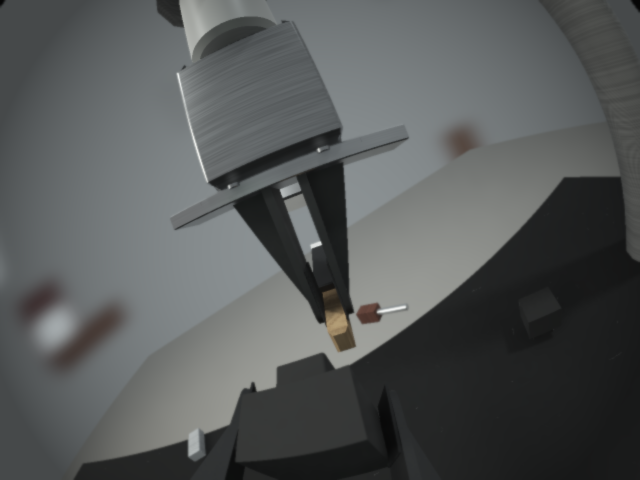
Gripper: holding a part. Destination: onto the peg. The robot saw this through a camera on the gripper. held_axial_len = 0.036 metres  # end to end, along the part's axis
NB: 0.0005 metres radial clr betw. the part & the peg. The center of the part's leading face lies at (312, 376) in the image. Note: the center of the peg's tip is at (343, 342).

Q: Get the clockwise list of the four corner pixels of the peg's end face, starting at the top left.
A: (333, 335), (345, 332), (352, 348), (340, 351)

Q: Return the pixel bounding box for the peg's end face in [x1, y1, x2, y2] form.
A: [333, 332, 352, 351]

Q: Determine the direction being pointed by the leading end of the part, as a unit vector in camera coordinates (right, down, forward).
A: [-0.10, -0.41, 0.91]

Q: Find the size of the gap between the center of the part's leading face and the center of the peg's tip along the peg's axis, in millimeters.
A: 12

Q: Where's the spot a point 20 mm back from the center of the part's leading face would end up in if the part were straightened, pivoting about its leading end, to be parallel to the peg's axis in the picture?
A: (315, 425)

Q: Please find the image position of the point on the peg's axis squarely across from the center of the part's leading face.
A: (347, 366)

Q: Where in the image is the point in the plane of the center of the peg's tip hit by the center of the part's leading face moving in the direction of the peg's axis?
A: (311, 353)

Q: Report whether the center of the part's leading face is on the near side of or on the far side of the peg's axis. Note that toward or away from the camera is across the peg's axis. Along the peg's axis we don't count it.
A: far side

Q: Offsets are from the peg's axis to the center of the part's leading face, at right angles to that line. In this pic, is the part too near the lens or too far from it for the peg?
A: Too far

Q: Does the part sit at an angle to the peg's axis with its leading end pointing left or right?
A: left

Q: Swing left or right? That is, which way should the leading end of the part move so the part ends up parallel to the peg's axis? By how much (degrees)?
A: 2° right

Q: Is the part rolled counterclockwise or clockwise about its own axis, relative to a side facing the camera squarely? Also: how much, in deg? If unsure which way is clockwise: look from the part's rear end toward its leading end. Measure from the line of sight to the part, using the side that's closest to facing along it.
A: 20° counterclockwise

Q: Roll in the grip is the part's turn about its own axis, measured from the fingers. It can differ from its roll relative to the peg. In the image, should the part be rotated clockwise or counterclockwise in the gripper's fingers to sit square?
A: clockwise

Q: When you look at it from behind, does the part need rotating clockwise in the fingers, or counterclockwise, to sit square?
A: clockwise
